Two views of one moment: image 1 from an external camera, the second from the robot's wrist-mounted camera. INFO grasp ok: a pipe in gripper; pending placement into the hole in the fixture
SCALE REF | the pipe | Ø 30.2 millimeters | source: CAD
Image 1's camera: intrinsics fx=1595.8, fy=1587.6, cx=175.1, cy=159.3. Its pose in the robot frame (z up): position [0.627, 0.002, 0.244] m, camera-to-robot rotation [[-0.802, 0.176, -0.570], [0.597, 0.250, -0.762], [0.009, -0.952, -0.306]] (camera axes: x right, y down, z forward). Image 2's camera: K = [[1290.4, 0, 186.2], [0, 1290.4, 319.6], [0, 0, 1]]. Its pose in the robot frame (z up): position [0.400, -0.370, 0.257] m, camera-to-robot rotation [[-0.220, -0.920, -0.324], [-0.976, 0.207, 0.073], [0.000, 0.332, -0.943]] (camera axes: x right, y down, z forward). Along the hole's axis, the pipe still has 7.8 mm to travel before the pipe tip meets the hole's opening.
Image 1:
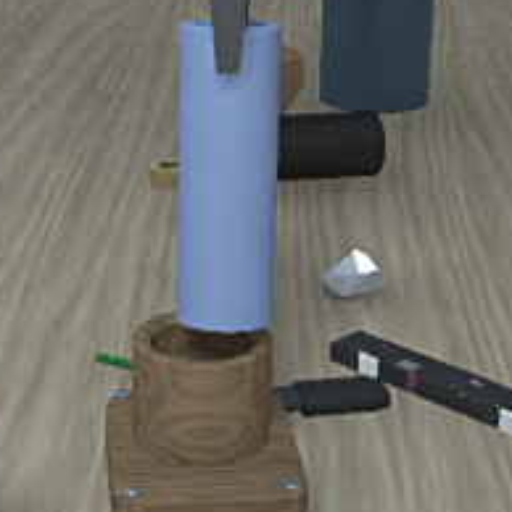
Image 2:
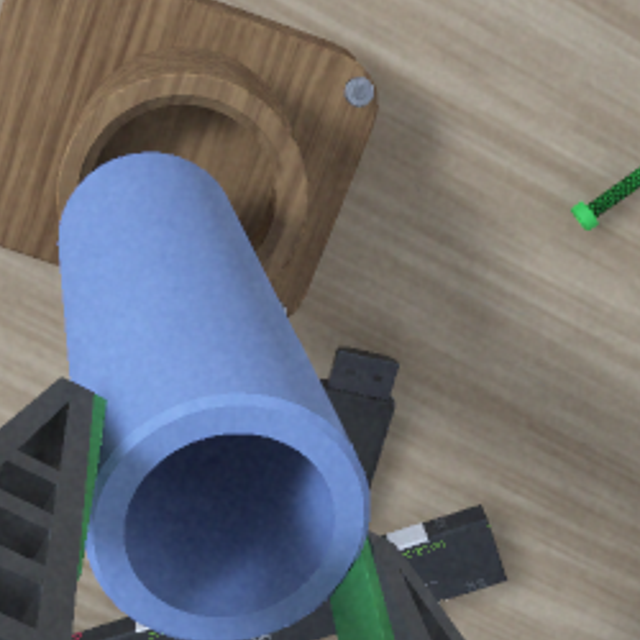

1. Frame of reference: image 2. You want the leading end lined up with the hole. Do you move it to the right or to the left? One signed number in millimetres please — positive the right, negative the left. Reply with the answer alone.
5.8
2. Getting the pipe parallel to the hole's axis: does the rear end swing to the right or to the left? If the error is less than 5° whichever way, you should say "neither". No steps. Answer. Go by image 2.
Left
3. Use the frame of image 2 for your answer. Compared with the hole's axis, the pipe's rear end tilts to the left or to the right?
Right
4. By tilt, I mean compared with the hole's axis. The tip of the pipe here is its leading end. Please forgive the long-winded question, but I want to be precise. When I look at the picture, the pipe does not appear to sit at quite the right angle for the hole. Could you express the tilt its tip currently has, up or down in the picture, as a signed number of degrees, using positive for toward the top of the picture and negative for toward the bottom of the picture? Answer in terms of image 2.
+3°
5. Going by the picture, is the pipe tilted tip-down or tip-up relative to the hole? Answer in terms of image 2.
tip-up
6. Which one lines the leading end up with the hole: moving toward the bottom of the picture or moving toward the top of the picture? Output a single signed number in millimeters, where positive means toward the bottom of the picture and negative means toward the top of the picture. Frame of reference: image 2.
-4.8
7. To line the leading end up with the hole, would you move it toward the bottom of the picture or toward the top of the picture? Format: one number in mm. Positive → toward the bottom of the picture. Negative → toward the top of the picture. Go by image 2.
-4.8
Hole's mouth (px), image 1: (202, 336)
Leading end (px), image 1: (224, 317)
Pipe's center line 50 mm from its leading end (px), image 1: (227, 158)
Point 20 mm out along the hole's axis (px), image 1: (203, 276)
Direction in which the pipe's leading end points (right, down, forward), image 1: [-0.01, 0.98, 0.18]
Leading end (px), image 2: (148, 239)
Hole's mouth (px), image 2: (182, 200)
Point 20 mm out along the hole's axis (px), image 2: (182, 231)
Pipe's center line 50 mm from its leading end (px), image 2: (183, 363)
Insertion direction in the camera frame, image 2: [0.00, -0.33, 0.94]
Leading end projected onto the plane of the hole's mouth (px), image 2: (149, 227)
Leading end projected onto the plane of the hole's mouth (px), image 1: (224, 340)
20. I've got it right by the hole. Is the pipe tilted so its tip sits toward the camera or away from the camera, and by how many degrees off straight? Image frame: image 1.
Tip toward the camera, 8°
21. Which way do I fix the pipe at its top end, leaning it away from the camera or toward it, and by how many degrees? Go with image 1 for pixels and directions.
Toward the camera, 8°
